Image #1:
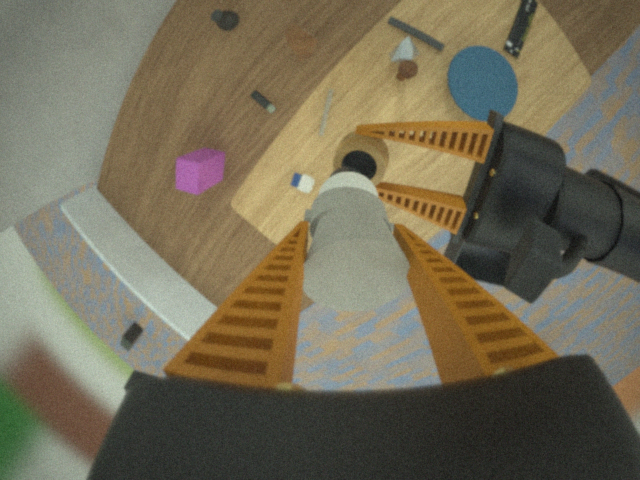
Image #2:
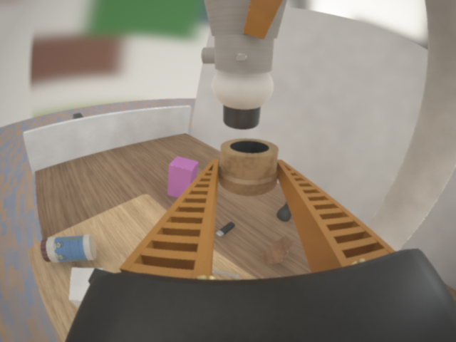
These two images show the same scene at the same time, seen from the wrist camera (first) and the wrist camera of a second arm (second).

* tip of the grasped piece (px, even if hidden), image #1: [345, 181]
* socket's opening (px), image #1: [358, 166]
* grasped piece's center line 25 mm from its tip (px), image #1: [348, 203]
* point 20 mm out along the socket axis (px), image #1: [354, 180]
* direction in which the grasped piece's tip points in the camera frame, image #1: [0.03, -0.66, 0.75]
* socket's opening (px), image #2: [249, 146]
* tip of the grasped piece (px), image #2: [241, 121]
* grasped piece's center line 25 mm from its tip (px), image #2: [242, 81]
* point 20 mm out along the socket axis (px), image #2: [250, 113]
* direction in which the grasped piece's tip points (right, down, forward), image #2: [-0.01, 0.77, 0.64]
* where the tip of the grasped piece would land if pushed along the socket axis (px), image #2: [240, 143]
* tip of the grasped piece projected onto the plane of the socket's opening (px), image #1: [349, 172]

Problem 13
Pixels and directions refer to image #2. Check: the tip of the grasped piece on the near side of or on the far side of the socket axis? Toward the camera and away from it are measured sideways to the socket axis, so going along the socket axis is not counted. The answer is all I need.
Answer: far side

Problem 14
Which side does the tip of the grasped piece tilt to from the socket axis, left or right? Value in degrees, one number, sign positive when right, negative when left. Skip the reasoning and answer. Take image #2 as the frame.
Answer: -1.7

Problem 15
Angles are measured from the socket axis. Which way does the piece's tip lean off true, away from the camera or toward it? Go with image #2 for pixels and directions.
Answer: Away
